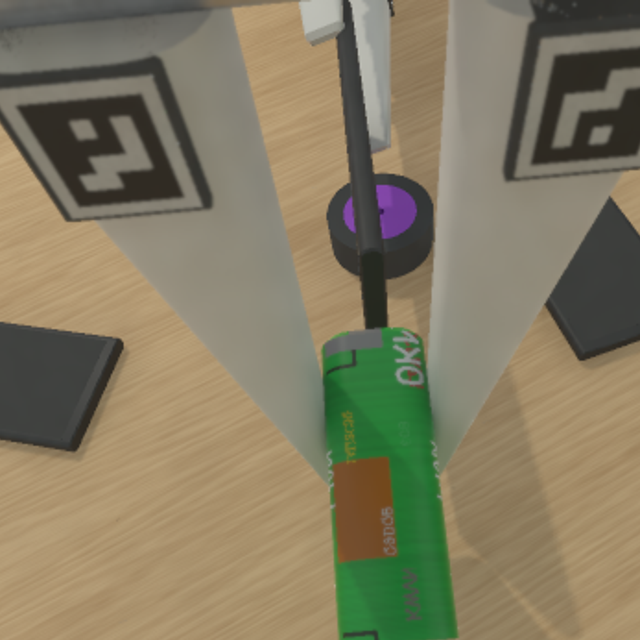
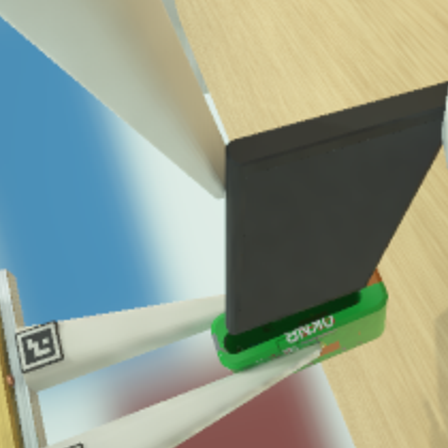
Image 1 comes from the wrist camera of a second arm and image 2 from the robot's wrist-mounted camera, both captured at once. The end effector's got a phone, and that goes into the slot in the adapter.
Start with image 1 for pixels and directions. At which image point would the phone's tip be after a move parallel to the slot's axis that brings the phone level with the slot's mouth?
(383, 392)
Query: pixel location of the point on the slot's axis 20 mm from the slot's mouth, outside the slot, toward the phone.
(376, 323)
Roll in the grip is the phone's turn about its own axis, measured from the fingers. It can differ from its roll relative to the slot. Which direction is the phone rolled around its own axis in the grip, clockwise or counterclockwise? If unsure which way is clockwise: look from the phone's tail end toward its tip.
counterclockwise
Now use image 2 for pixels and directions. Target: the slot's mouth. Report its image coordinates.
(293, 318)
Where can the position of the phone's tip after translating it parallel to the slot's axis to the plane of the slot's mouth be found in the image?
(303, 314)
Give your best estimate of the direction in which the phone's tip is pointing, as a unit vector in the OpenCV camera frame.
[-0.12, 0.50, 0.86]
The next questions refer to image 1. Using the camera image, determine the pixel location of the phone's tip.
(376, 326)
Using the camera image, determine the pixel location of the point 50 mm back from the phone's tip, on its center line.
(364, 215)
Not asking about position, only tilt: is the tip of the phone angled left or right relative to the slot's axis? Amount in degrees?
right, 1°
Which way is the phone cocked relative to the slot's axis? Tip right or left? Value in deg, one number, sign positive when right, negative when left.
1
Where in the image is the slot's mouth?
(382, 385)
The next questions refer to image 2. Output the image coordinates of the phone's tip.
(298, 303)
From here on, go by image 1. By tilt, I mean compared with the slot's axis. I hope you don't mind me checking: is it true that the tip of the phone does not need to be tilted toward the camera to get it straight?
Yes
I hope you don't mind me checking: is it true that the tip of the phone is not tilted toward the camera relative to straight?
No
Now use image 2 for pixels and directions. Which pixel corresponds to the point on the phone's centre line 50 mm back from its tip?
(312, 256)
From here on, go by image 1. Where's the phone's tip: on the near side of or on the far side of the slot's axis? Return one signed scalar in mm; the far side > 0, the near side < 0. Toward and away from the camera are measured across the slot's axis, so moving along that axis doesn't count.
5
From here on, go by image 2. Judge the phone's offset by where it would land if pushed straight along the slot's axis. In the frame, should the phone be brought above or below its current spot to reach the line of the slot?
Below
